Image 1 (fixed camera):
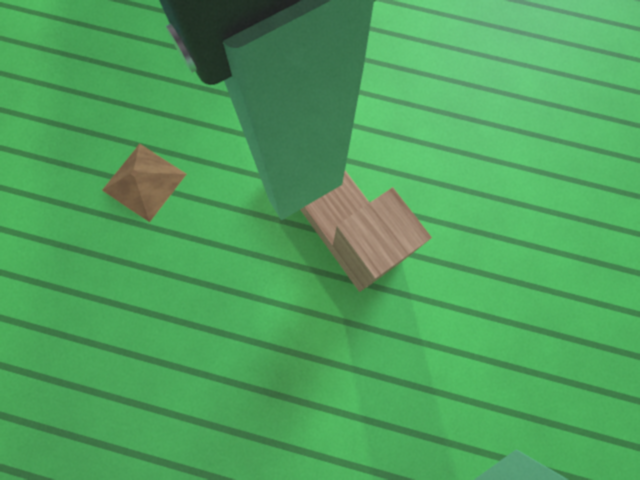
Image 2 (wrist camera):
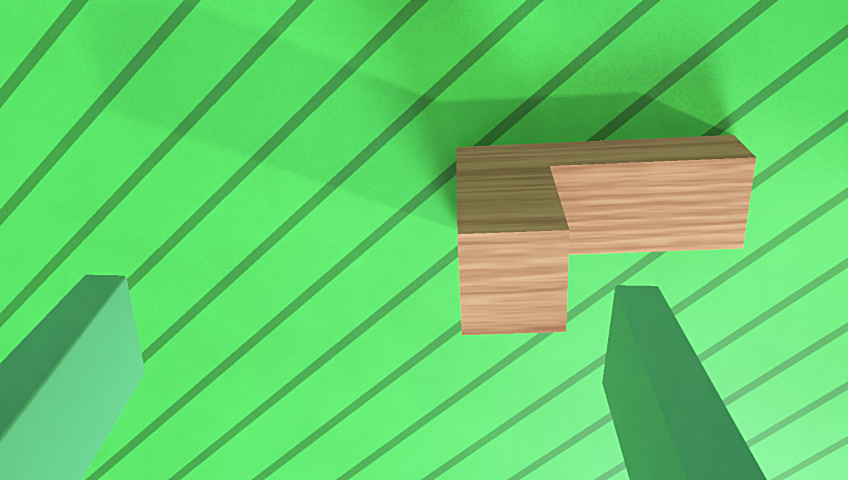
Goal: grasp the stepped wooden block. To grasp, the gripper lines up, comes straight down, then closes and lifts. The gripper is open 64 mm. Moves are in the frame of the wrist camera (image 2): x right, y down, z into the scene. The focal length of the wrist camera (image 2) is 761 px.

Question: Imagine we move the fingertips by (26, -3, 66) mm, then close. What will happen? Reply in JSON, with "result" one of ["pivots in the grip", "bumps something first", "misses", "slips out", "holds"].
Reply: {"result": "holds"}
